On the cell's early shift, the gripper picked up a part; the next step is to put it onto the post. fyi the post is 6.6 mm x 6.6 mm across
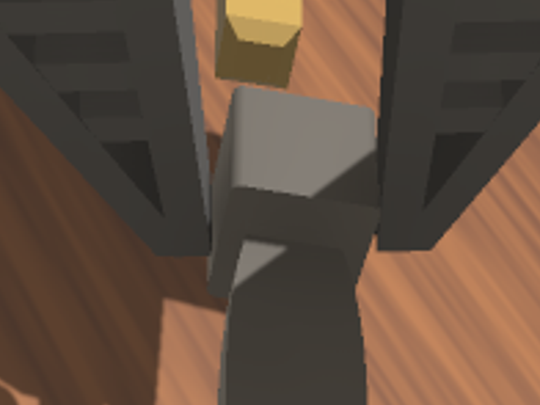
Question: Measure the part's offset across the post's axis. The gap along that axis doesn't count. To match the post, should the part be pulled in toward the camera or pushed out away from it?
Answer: Pulled in

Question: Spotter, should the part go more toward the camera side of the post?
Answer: Yes

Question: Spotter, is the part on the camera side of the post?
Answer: No

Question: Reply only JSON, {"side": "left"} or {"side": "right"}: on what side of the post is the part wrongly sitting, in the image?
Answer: {"side": "right"}

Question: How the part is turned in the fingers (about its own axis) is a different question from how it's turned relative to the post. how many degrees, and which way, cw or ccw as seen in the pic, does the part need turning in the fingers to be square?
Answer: 13° ccw

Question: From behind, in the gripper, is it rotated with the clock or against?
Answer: with
